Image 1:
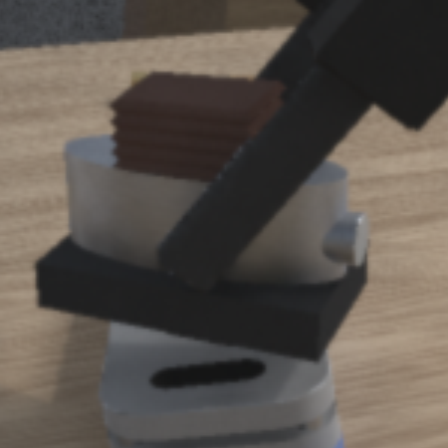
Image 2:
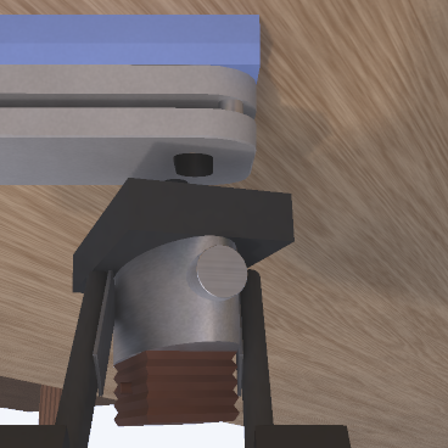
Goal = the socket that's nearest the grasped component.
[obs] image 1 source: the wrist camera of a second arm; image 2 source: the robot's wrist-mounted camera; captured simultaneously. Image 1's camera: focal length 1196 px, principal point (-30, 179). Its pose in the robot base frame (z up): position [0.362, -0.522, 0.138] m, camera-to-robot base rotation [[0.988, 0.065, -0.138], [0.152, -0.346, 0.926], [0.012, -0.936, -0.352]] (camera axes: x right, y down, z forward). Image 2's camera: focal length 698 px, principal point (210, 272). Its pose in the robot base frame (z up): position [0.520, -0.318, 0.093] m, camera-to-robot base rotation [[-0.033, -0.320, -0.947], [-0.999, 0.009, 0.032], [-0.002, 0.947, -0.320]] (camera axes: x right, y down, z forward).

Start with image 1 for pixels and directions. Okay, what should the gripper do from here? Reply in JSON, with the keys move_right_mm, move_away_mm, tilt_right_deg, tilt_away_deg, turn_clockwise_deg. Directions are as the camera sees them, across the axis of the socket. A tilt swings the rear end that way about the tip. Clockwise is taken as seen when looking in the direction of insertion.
{"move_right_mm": -0.5, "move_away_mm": -5.9, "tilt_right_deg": -8, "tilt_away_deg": 3, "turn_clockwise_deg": -21}

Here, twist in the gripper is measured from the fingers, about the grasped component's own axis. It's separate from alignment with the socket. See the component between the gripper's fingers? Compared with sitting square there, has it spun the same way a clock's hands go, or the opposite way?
It has spun the same way as a clock's hands, by 20.9°.

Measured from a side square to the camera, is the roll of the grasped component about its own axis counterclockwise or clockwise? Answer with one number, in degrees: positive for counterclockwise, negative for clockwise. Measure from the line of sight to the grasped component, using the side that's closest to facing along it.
-21.8
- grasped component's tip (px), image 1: (202, 333)
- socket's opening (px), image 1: (207, 373)
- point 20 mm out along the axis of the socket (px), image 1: (190, 282)
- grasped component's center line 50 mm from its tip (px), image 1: (197, 96)
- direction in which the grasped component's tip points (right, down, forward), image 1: [0.09, 0.93, 0.37]
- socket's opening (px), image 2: (193, 165)
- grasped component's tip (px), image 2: (167, 191)
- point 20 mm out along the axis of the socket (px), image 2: (193, 253)
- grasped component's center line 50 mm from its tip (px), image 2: (172, 417)
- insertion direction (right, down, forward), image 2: [0.00, -1.00, 0.08]
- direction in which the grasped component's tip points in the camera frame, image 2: [-0.04, -0.97, 0.23]
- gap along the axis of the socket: 5.9 mm
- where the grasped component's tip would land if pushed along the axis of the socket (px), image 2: (167, 165)
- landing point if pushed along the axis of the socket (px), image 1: (206, 359)

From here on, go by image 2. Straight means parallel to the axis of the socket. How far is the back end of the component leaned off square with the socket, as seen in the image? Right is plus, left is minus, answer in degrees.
1.8°
